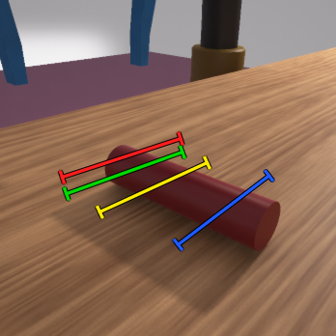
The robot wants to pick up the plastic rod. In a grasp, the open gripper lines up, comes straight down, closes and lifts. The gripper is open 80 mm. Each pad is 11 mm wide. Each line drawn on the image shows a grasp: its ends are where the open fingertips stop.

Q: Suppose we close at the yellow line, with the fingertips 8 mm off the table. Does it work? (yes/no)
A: yes
